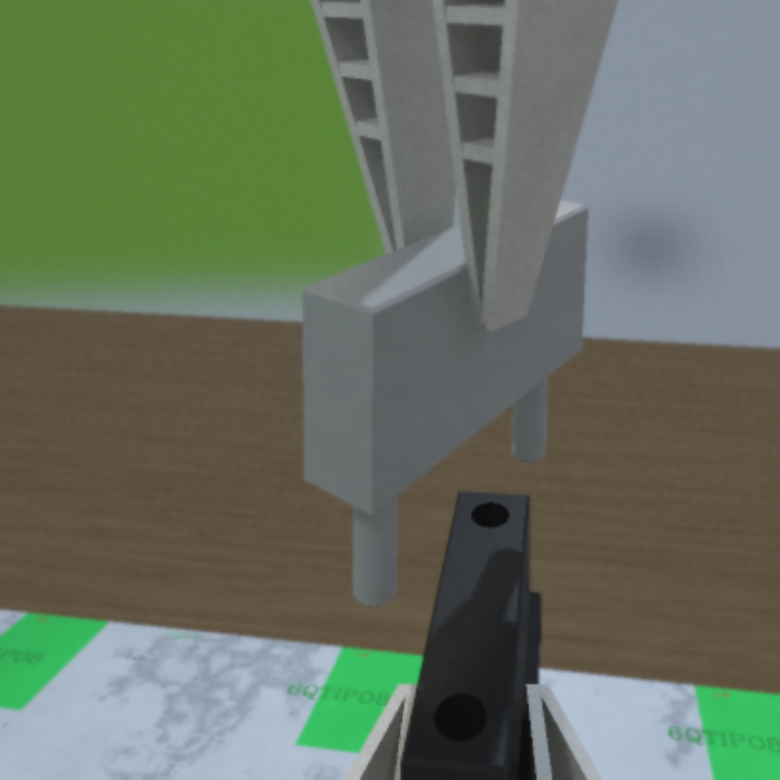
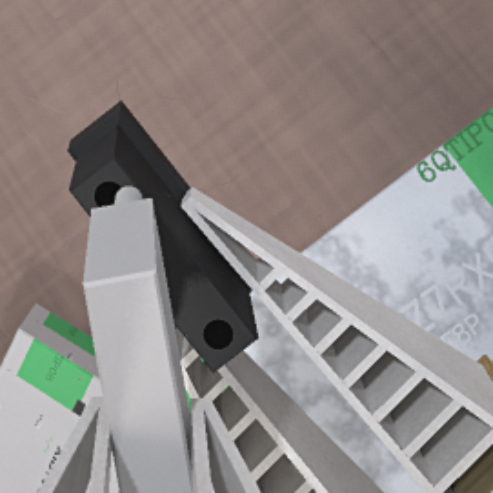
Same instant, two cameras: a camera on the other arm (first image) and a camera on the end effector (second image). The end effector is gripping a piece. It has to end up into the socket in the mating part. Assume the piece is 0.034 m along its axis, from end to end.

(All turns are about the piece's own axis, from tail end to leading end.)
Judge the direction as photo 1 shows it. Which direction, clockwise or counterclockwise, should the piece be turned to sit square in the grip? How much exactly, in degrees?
11° clockwise
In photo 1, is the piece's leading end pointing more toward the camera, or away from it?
away
